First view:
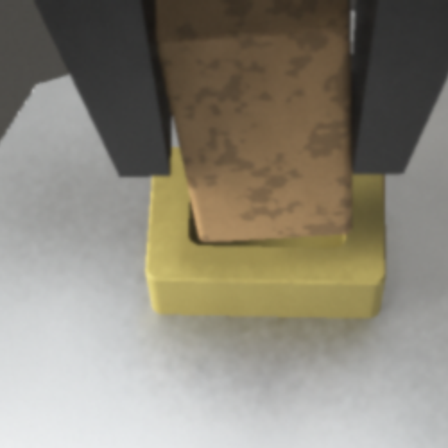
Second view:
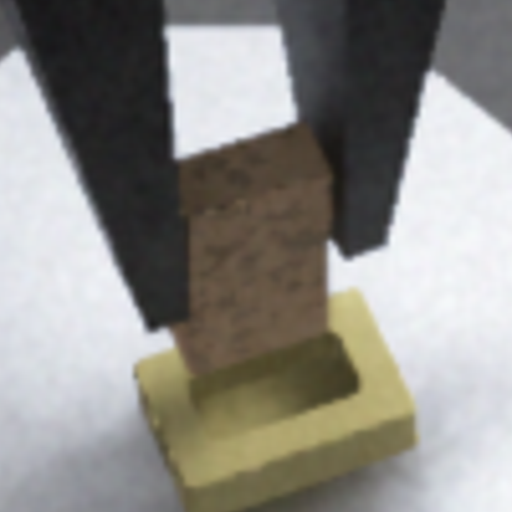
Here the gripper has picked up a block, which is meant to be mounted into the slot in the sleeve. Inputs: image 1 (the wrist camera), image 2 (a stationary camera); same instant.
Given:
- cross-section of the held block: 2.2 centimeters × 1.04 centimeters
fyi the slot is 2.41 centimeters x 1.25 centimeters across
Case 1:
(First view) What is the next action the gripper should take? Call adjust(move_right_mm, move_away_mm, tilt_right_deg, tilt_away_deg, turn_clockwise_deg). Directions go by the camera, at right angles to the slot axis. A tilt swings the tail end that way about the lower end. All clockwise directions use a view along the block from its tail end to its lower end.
adjust(-1.1, 5.5, 4, 0, 2)
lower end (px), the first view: [275, 208]
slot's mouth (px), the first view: [267, 212]
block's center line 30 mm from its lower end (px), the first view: [258, 54]
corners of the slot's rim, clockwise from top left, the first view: [190, 177], [345, 180], [346, 248], [187, 245]
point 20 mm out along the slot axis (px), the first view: [267, 122]
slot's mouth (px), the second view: [274, 385]
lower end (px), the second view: [248, 328]
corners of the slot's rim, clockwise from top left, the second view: [182, 379], [336, 326], [366, 391], [211, 445]
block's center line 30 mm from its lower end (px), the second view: [246, 204]
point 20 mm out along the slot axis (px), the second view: [264, 309]
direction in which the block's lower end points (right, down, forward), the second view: [-0.12, 0.55, 0.83]
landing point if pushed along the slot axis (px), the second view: [253, 359]
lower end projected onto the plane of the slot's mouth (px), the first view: [274, 243]
